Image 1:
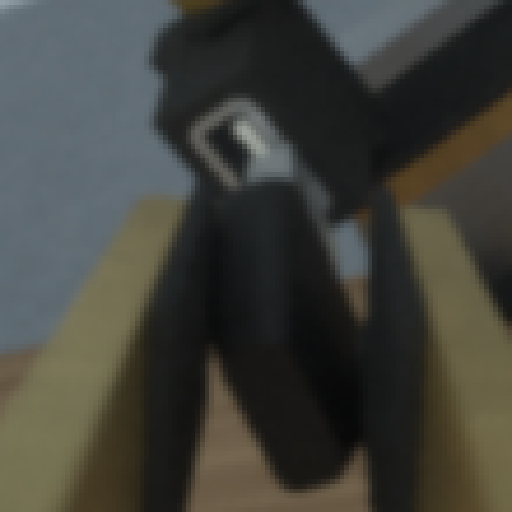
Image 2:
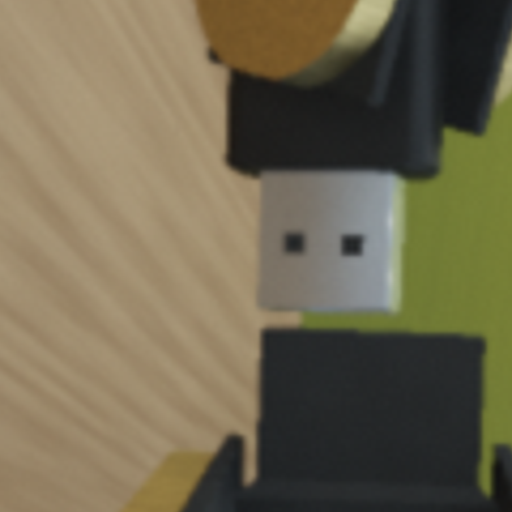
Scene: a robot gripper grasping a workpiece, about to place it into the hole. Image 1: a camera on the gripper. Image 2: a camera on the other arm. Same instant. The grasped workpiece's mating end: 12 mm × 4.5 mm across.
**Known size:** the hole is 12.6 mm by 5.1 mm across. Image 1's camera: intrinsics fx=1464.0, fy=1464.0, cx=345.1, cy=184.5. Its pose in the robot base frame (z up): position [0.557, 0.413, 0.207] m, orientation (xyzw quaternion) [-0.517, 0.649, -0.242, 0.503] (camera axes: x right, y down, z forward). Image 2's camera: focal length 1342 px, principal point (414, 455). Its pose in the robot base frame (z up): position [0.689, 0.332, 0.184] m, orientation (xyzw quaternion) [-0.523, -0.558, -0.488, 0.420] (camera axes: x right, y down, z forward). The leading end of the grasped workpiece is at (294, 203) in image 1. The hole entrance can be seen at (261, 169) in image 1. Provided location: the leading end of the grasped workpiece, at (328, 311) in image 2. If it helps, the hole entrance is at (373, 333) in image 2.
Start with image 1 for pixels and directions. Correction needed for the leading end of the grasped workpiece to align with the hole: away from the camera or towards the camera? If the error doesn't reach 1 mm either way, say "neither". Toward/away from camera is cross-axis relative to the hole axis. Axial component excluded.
Towards
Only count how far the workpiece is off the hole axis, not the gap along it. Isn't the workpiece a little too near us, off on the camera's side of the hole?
No
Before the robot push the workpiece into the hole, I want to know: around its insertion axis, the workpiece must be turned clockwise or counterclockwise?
Counterclockwise
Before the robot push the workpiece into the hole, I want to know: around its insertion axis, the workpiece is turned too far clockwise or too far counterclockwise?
Too far clockwise
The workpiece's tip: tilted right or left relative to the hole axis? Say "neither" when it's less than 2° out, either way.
neither
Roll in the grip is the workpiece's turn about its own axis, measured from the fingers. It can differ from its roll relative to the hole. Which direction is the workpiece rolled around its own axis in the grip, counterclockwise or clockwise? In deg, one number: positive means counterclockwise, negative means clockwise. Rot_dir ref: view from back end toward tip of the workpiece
25
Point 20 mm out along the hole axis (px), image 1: (245, 281)
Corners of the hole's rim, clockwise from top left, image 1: (199, 134), (241, 106), (321, 202), (279, 229)
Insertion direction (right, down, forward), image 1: [0.02, -0.48, 0.88]
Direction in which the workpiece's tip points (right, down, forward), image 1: [-0.01, -0.46, 0.89]
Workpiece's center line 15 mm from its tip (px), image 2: (334, 139)
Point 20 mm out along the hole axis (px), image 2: (381, 108)
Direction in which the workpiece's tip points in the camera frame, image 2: [-0.04, 1.00, 0.06]
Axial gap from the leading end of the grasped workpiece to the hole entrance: 2 mm
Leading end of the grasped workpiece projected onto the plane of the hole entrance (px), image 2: (327, 331)
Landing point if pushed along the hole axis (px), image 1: (295, 194)
